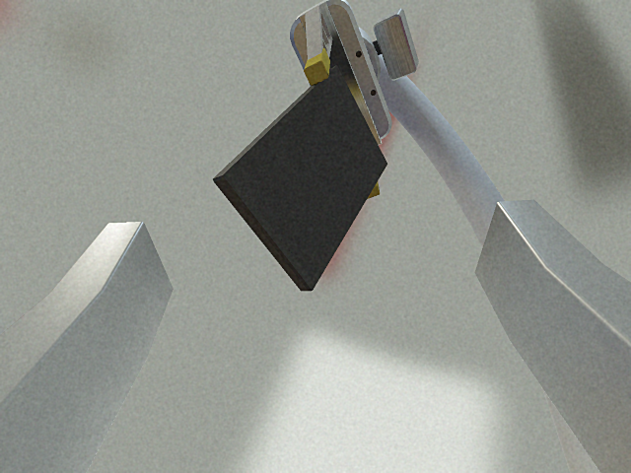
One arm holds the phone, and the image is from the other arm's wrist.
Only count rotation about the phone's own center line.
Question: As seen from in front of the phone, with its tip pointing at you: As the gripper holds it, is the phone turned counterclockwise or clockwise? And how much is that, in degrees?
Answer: counterclockwise, 6°

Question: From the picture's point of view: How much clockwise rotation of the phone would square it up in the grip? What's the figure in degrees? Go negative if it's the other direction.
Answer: 6

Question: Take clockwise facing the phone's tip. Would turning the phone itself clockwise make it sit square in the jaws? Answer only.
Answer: yes

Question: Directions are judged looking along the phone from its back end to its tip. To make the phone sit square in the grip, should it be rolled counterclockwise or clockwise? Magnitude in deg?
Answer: counterclockwise, 6°
